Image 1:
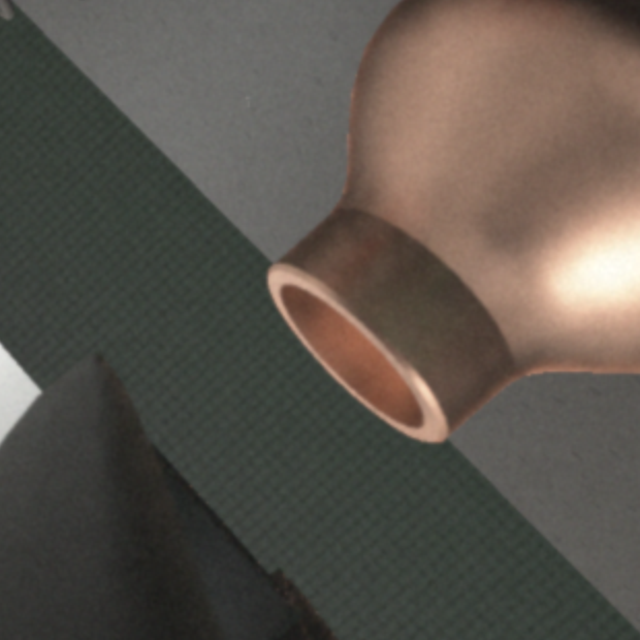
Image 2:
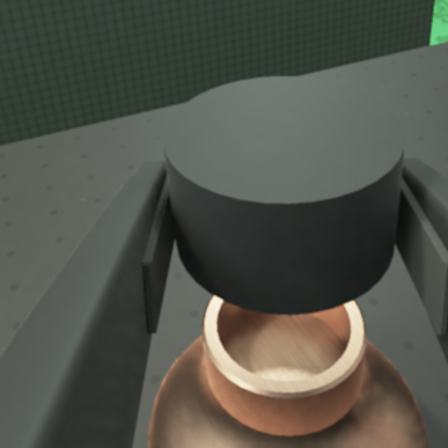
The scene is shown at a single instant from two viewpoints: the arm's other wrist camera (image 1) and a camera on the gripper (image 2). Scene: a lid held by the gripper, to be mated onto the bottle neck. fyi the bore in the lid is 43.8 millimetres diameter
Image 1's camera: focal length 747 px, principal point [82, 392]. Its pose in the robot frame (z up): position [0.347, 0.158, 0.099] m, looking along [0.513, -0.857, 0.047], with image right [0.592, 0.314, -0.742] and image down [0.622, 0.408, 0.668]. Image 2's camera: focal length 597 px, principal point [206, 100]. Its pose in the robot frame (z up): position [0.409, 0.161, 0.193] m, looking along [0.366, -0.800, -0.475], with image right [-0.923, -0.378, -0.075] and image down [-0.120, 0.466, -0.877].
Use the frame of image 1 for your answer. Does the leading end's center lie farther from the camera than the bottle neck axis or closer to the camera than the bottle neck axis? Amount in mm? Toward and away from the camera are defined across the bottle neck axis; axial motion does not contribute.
7 mm closer

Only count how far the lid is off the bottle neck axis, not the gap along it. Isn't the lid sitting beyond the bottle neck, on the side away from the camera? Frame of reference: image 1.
No

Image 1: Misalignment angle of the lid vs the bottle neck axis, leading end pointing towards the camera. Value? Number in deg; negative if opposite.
0
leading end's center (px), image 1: [204, 504]
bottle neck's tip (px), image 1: [348, 356]
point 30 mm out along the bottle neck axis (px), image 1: [224, 465]
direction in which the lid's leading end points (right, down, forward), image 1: [0.74, -0.67, -0.05]
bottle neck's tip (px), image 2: [282, 321]
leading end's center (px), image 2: [282, 231]
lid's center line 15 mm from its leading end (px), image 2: [281, 176]
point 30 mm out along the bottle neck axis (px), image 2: [281, 234]
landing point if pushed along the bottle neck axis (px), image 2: [284, 344]
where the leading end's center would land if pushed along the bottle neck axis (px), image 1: [366, 361]
